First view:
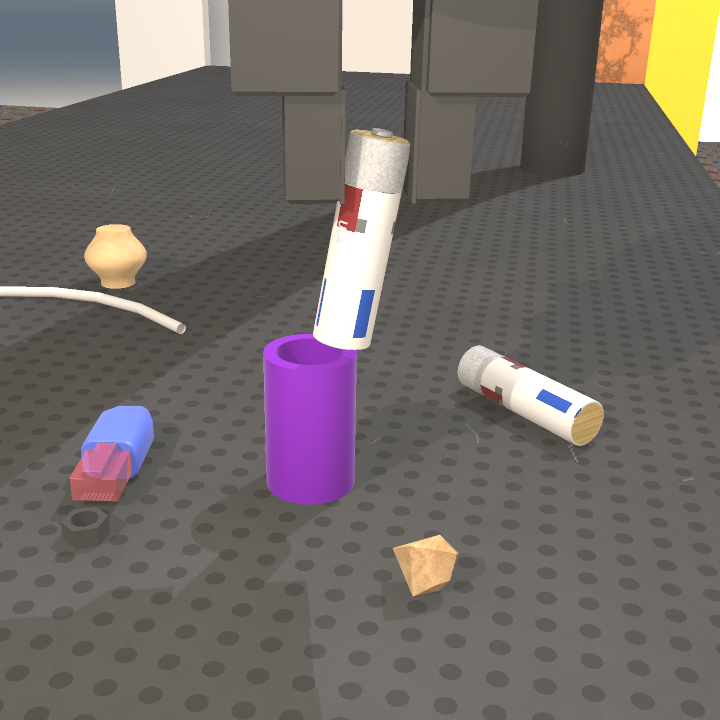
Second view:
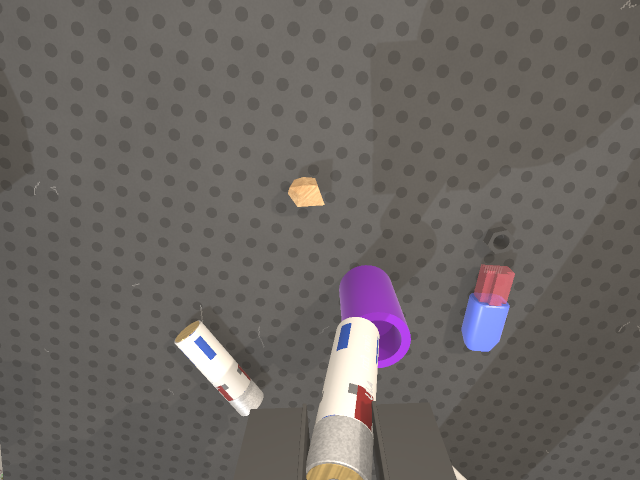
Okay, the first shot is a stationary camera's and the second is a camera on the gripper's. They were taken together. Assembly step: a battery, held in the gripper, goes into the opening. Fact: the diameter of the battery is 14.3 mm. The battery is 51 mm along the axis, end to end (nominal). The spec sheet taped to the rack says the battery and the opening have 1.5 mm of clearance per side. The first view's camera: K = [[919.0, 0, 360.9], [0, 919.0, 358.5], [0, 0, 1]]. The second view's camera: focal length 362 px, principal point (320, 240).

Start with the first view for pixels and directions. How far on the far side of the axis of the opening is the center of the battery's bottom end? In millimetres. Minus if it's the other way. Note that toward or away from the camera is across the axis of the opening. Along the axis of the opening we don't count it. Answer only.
-6.9
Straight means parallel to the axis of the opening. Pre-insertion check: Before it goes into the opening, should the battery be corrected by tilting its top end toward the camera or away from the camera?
Its top end should be tilted 3° toward the camera.
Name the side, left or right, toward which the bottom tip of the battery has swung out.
left
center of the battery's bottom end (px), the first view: (341, 340)
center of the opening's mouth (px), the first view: (310, 351)
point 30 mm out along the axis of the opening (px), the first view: (309, 237)
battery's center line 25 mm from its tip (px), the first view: (360, 242)
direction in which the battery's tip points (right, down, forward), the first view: [-0.19, 0.92, 0.34]
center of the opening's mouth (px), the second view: (377, 341)
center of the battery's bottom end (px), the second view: (357, 334)
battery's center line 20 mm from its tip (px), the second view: (351, 378)
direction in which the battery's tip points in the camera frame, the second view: [0.18, -0.40, 0.90]
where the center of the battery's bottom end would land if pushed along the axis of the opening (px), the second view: (356, 324)
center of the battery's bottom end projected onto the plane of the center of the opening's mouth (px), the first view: (341, 362)
